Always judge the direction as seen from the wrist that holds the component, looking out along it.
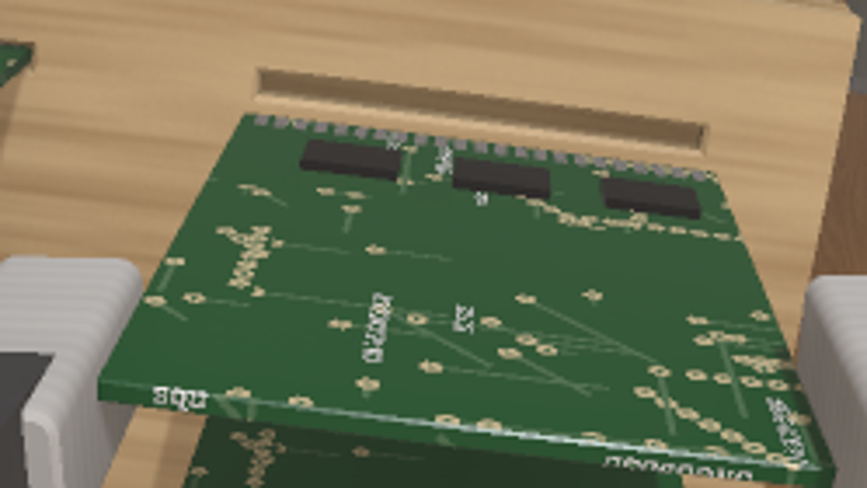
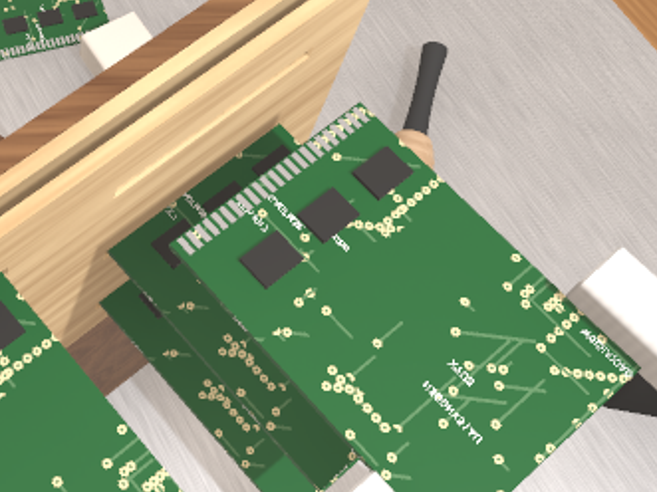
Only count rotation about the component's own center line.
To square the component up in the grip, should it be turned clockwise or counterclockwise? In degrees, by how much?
Counterclockwise, 6.1°
